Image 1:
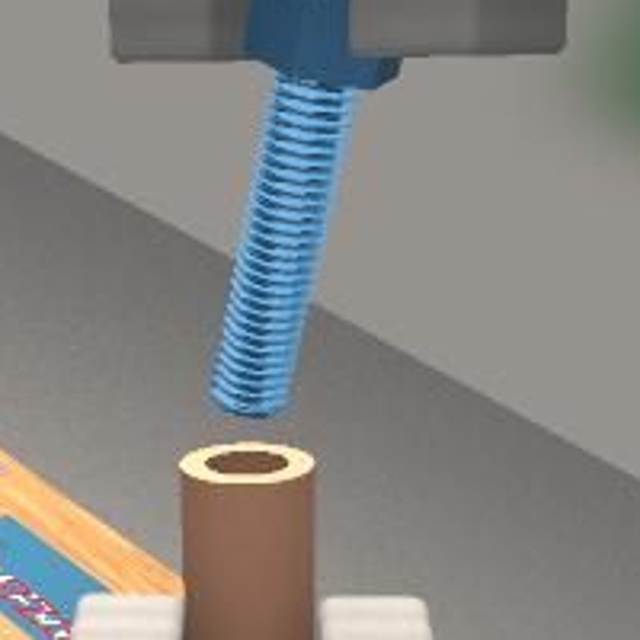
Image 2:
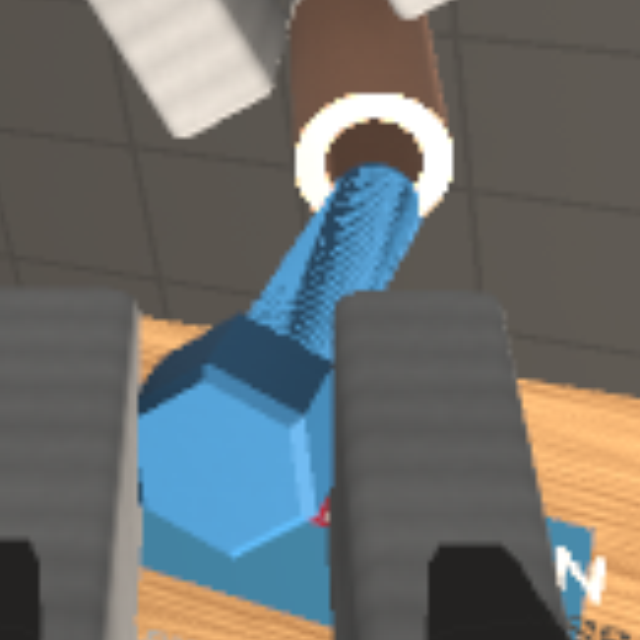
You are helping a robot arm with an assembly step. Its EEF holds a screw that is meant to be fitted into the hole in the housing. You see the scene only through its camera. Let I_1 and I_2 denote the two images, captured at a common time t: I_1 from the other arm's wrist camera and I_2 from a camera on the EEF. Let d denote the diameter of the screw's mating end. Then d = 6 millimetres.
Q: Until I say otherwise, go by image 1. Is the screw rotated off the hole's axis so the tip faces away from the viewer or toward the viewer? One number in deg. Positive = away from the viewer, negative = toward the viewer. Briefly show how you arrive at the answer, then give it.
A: If it were straight, the screw would be seen about 75° from end-on
It's seen about 61° from end-on
Its tail end leans 75 - 61 = 14° toward the viewer, so its tip points away from the viewer
=> 14

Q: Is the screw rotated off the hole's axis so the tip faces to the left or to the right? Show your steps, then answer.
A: Tip at (247, 399)
20 mm back along its center line: (300, 153)
If it were straight, that would be at (242, 135)
The difference has a component of 56.5 px to the right
At about 14.03 px/mm, that's 56.5 / 14.03 = 4.0 mm
Its tail end leans asin(4.0 / 20) = 12° that way, so its tip points to the left
=> left

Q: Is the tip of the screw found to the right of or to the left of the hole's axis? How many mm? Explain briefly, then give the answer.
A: Tip at (247, 399), hole at (247, 462)
Gap along the axis ≈ 5.0 mm
Pushed straight in, it lands at (248, 462)
Its miss has a component of 1.0 px to the right
Scale that way ≈ 12.86 px/mm
Offset = 1.0 / 12.86 = 0.1 mm
=> 0.1 mm right

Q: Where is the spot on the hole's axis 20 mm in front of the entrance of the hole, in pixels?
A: (242, 204)

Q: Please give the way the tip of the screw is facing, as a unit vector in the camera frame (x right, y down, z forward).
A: [-0.18, 0.86, 0.48]

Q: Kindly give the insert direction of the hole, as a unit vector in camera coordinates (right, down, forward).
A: [0.02, 0.97, 0.24]

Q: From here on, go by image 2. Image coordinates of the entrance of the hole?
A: (374, 162)

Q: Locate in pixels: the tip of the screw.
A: (378, 203)

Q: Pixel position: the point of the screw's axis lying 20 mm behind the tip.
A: (288, 350)

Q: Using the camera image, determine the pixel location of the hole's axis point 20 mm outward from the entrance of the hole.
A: (395, 339)

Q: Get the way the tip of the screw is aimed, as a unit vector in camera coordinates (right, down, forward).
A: [0.31, -0.28, 0.91]

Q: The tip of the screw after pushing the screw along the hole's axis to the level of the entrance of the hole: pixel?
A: (373, 164)

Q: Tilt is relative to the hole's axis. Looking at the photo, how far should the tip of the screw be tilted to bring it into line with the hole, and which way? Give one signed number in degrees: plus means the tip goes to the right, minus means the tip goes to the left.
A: -17°

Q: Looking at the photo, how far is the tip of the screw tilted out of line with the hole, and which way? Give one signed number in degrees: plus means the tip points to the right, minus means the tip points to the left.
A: 17°

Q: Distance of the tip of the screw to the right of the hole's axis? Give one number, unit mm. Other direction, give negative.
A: 0.0
